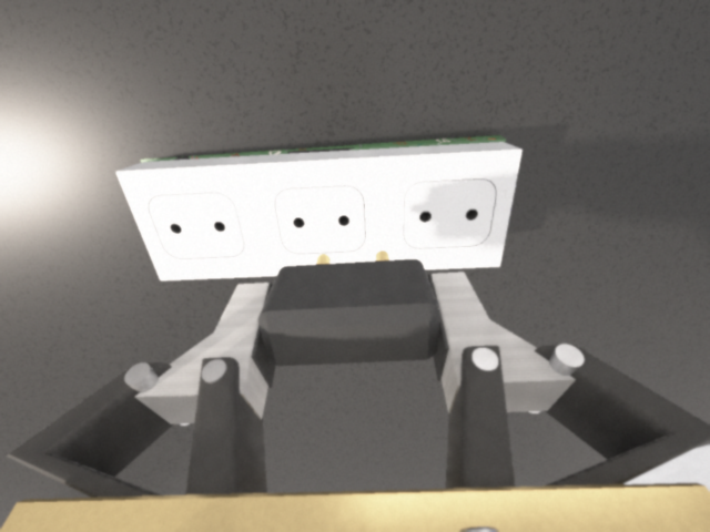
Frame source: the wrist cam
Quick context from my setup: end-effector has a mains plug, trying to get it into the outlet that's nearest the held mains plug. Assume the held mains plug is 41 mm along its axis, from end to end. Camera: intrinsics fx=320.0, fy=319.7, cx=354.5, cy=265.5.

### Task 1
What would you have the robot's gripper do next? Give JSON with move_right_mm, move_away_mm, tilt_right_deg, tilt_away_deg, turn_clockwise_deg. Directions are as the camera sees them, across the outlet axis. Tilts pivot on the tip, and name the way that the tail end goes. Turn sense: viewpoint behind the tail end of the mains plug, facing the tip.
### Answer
{"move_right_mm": -13.5, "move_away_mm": 3.3, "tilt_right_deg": 0, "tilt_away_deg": 0, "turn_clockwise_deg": 1}
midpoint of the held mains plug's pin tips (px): [352, 257]
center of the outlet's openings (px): [321, 221]
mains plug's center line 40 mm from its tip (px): [349, 343]
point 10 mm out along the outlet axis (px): [318, 231]
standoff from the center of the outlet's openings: 34 mm
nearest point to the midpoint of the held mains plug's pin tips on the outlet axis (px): [310, 259]
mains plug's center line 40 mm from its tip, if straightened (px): [349, 343]
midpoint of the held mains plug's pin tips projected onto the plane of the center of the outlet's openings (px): [354, 219]
